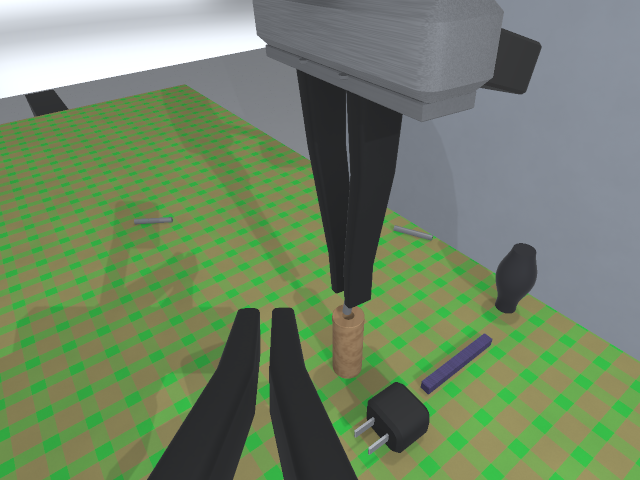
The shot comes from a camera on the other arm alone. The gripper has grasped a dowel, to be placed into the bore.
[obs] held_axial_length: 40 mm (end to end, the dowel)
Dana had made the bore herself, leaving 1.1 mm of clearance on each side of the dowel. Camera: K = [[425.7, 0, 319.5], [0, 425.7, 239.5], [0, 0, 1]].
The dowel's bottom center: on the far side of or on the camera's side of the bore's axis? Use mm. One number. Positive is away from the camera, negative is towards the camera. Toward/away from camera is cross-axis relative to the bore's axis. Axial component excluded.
-3.2
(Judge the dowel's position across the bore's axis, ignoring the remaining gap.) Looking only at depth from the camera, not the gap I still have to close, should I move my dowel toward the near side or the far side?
Toward the far side.
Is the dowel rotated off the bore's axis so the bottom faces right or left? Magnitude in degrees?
Unclear from this view: somewhere between 25° left and 14° right. I'd look again from closer, or from another side.
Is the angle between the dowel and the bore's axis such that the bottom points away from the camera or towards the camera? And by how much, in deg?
Can't tell exactly from this view: somewhere between 5° towards and 34° away. I'd look again from closer, or from another side.
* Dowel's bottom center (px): (346, 311)
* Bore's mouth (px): (348, 315)
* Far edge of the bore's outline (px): (348, 310)
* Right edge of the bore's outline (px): (354, 315)
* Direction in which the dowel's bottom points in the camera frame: [-0.06, 0.69, 0.73]
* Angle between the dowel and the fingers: 14°
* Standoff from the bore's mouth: 7.1 mm
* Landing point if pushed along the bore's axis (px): (346, 318)
